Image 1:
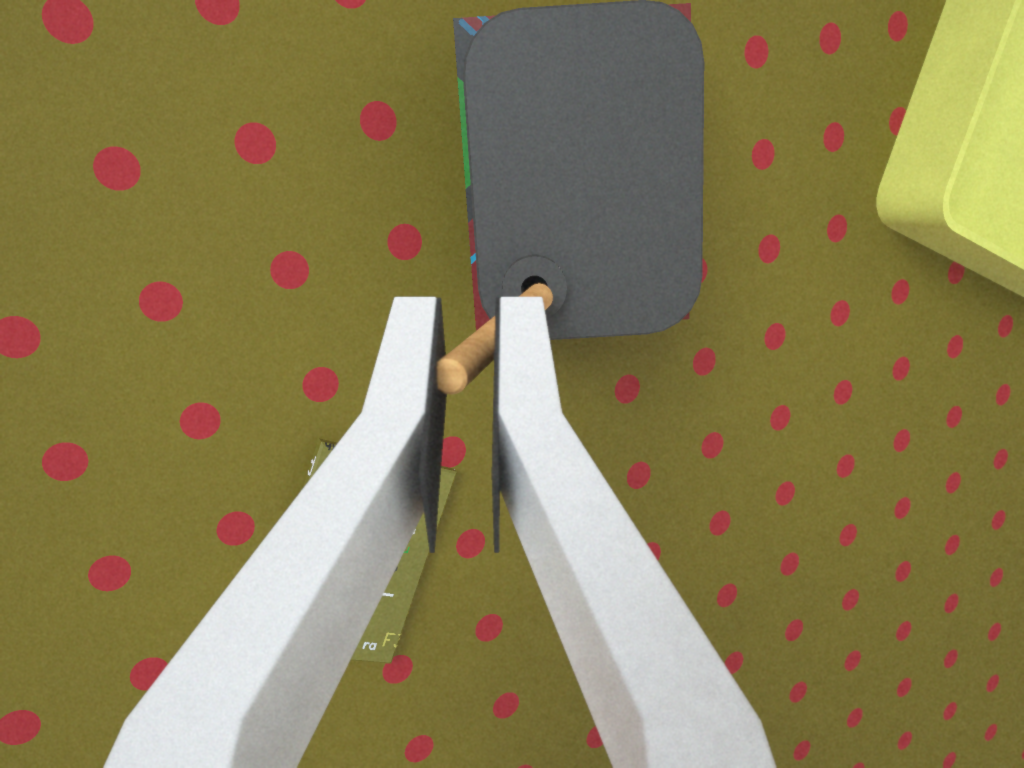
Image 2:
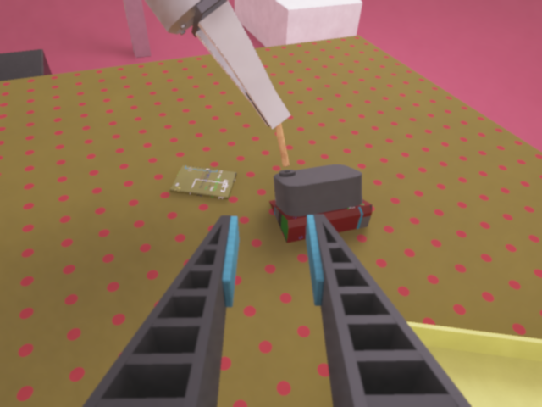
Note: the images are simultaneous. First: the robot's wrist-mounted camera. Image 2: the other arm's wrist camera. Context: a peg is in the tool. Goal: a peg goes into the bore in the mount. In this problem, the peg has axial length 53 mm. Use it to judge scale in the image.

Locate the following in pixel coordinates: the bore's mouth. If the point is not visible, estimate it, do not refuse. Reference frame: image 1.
[534, 289]

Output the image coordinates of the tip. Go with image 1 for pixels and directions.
[540, 296]

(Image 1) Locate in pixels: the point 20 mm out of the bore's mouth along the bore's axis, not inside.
[537, 306]

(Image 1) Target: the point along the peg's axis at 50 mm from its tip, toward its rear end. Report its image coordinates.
[456, 370]

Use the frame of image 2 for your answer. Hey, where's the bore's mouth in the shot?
[287, 171]

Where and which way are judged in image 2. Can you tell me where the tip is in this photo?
[286, 166]

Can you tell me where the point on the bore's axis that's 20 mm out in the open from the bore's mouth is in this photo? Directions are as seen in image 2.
[285, 148]

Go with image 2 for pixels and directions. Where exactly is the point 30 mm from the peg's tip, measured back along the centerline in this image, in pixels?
[279, 131]

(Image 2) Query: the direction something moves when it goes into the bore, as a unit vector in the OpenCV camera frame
[0.09, 0.94, 0.32]

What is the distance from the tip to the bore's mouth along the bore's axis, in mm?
4.7 mm

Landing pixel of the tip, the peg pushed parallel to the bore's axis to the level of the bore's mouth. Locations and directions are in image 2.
[286, 171]

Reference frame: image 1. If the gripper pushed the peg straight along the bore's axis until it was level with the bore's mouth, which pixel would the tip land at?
[539, 292]

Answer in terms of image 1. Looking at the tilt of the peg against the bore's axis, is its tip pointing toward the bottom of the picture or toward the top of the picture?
up

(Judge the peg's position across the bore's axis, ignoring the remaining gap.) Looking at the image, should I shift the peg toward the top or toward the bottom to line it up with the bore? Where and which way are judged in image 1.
Shift it toward the top of the image.

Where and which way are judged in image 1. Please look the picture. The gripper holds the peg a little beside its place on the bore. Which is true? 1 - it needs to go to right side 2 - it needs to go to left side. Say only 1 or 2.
2

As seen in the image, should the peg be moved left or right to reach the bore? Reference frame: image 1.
Left

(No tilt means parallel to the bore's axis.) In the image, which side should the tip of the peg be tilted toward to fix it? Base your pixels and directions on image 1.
Left

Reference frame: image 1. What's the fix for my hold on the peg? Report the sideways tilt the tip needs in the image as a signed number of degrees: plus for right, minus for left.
-17°
